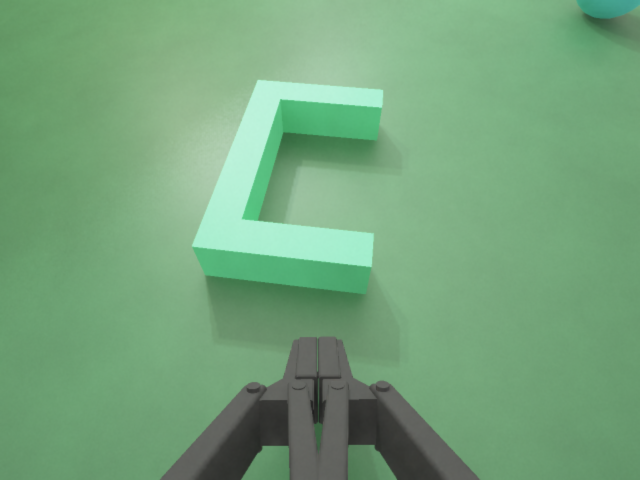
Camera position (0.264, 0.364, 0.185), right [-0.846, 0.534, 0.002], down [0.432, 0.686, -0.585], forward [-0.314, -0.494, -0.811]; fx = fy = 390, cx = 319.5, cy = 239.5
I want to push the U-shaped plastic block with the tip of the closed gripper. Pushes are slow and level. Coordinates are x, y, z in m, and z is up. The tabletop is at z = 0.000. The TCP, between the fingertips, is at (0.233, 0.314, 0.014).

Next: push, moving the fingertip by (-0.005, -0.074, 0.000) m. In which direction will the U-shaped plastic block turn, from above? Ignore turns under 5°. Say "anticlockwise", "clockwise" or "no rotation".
clockwise

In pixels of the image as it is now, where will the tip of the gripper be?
(253, 238)

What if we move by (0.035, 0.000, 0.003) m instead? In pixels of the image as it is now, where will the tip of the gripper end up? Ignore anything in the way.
(245, 399)

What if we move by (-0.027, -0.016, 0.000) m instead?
(346, 301)

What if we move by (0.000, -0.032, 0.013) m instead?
(280, 288)
